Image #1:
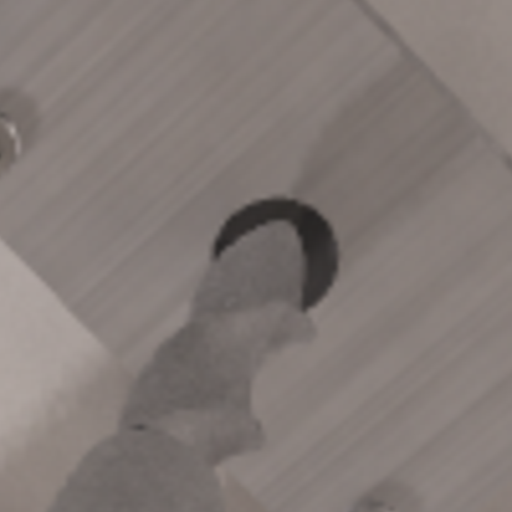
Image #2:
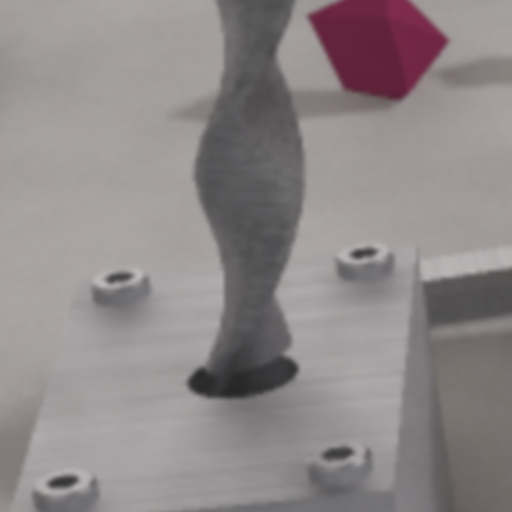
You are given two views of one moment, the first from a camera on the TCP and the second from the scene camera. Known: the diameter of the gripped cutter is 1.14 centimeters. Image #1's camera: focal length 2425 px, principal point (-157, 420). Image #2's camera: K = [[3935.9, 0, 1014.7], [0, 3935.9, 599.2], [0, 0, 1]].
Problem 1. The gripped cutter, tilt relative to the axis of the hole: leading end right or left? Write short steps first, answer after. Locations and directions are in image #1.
Leading end at (276, 277)
50 mm back along its center line: (173, 457)
If it were straight, that would be at (333, 466)
The difference has a component of 150.4 px left
At about 13.55 px/mm, that's 150.4 / 13.55 = 11.1 mm
Its back end leans asin(11.1 / 50) = 13° that way, so its leading end points right
Answer: Right
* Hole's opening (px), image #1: (275, 259)
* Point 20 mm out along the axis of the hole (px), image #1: (294, 322)
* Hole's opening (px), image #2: (243, 375)
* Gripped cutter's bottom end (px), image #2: (248, 354)
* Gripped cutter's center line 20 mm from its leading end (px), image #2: (249, 193)
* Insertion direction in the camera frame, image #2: [0.07, 0.88, 0.46]
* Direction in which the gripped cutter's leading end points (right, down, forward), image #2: [-0.12, 0.80, 0.58]
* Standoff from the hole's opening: 2.0 mm
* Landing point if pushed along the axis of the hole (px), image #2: (251, 371)
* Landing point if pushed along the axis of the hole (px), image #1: (274, 271)
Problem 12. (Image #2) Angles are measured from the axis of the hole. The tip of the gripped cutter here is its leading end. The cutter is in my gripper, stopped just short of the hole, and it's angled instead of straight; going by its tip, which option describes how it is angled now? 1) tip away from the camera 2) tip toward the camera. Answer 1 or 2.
1
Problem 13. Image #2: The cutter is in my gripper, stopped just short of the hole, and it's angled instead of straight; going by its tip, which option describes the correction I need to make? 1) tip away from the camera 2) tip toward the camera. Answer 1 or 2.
2
